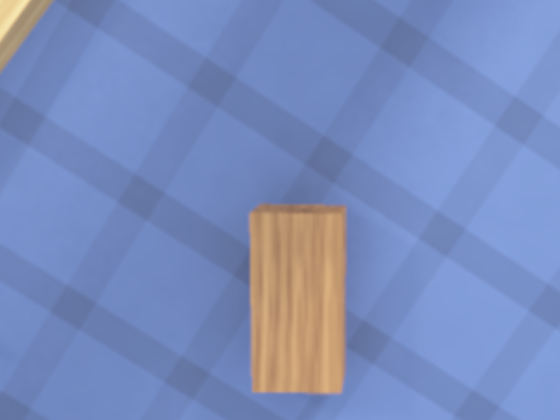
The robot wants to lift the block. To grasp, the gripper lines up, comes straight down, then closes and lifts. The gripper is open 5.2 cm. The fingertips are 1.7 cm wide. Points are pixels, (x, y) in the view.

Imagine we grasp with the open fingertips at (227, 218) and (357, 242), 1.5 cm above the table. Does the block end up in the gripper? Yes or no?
Yes
